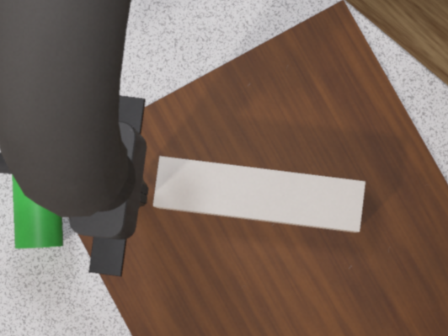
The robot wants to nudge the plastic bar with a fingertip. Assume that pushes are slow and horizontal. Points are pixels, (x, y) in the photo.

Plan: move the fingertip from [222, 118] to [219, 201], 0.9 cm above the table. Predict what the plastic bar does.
It slides, and turns counterclockwise by about 25° (seen from above).

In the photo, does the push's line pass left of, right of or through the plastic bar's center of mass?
Left of it

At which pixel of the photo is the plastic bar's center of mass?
[259, 195]

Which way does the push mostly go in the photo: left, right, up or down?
down
